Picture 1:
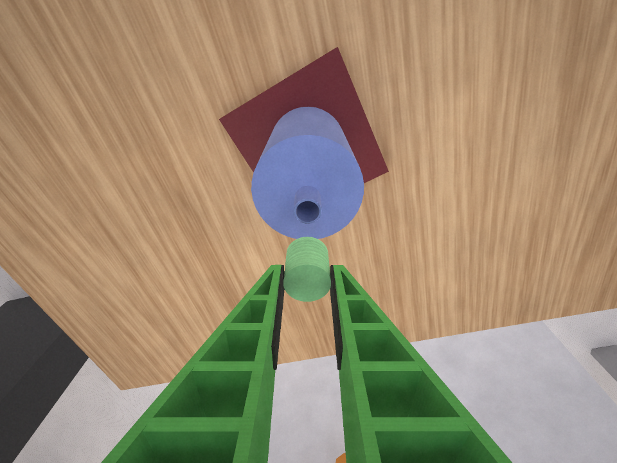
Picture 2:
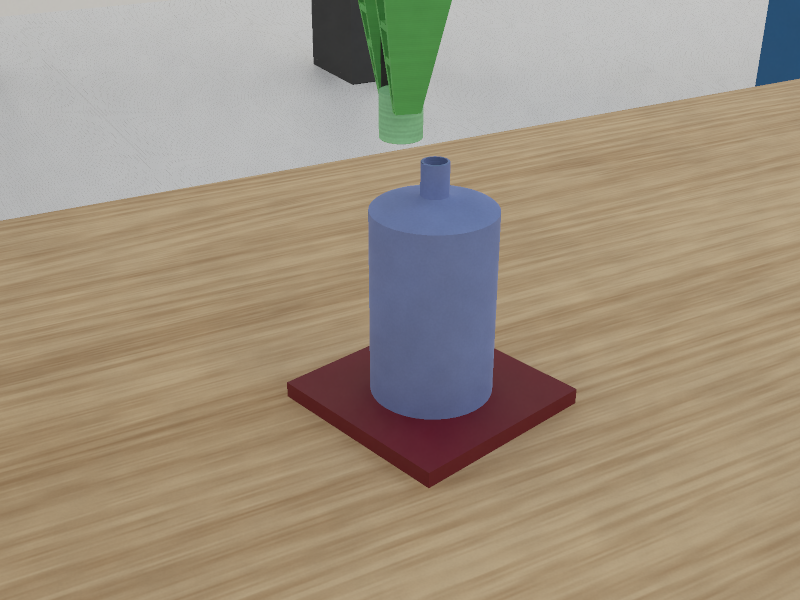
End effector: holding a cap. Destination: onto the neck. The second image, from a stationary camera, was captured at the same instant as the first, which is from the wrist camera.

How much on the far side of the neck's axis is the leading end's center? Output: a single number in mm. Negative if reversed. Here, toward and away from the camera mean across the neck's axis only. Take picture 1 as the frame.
12.2

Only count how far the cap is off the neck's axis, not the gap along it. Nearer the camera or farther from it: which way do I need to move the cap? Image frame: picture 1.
Nearer the camera.

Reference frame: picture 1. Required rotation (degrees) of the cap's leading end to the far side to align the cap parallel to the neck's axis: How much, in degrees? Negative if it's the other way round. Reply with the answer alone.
0

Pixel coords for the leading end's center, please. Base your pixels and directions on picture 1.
x=307, y=254

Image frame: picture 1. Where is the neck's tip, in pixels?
x=307, y=211

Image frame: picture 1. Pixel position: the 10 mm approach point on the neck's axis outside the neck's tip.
x=307, y=225

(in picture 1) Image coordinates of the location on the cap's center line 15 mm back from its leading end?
x=307, y=281

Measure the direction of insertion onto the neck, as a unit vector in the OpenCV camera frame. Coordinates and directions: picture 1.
[0.00, -0.51, 0.86]

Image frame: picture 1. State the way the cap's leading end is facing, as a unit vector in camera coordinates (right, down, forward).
[0.00, -0.51, 0.86]

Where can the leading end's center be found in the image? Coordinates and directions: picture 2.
x=400, y=137

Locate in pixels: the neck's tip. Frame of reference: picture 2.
x=435, y=161

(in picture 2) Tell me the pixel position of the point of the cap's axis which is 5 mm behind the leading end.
x=401, y=123

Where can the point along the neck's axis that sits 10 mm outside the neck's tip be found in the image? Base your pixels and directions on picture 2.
x=436, y=132

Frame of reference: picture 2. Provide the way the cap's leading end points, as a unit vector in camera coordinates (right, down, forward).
[0.00, 0.89, 0.46]

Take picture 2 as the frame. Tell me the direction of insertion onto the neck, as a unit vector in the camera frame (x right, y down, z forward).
[0.00, 0.89, 0.46]

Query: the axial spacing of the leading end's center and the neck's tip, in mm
9.3 mm

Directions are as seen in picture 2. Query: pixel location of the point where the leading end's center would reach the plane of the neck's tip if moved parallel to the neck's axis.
x=400, y=163

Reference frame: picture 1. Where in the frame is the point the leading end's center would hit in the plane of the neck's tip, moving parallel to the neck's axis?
x=307, y=240

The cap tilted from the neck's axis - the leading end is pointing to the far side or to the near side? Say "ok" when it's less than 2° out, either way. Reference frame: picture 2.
ok

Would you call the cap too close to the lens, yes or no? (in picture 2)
Yes

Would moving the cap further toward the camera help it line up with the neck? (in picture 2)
No
